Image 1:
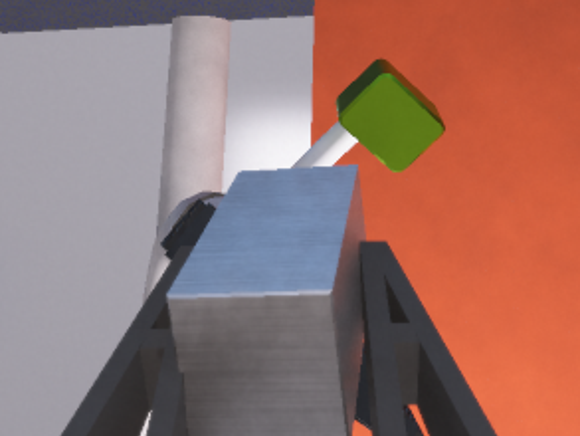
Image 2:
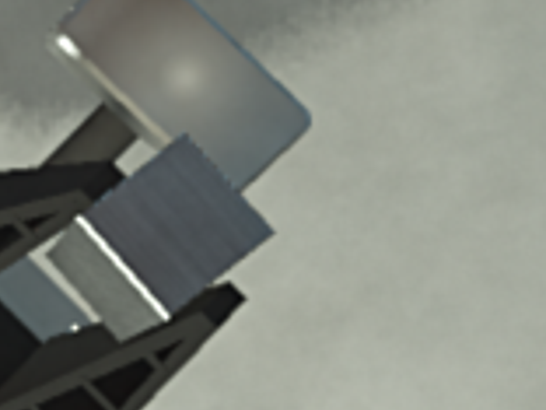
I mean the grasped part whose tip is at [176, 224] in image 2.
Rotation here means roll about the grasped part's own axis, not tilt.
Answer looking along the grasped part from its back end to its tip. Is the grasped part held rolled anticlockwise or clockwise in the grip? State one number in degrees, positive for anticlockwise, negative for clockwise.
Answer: 5

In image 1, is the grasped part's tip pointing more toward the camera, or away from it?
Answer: Away

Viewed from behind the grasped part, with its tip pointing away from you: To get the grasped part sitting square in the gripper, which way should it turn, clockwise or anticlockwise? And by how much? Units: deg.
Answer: Clockwise, 5°

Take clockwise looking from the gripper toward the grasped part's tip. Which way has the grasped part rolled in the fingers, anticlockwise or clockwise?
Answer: Anticlockwise

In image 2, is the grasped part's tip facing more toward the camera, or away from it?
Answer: Toward
